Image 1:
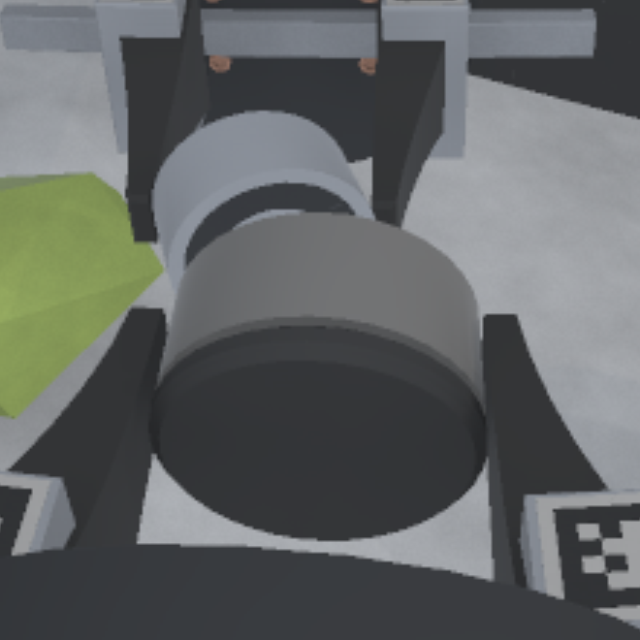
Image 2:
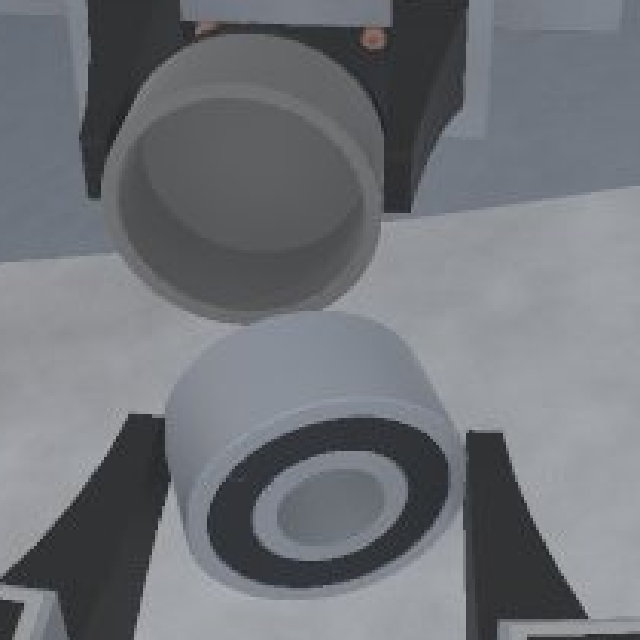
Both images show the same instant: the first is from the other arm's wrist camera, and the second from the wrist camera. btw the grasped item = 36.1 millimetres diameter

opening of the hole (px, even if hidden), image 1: [326, 323]
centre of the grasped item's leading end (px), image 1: [274, 255]
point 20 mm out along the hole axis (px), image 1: [334, 229]
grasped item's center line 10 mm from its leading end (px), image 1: [260, 218]
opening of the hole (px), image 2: [239, 211]
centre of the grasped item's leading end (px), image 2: [296, 417]
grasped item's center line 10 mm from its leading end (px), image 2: [315, 468]
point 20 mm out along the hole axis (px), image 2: [218, 288]
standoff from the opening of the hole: 29.0 mm
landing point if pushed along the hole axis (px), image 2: [314, 294]
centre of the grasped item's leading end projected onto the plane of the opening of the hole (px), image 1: [257, 386]
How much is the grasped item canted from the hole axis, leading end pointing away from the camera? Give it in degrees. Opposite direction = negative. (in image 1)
-4
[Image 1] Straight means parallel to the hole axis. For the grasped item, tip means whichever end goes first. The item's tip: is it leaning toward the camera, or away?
toward
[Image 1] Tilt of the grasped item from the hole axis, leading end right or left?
right
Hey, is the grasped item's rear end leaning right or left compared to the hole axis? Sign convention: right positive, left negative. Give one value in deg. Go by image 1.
-19
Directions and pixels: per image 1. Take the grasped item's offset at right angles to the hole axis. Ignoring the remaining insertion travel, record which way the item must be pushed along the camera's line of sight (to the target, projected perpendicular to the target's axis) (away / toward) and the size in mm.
Toward, 15.7 mm
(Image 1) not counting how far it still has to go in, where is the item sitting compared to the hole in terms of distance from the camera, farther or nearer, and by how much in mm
farther, 15.7 mm
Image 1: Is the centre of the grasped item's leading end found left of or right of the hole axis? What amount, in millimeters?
8.9 mm left
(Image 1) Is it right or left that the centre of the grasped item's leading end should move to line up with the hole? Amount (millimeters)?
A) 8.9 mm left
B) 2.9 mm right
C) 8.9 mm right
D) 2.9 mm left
C
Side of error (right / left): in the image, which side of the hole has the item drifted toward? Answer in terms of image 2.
Right
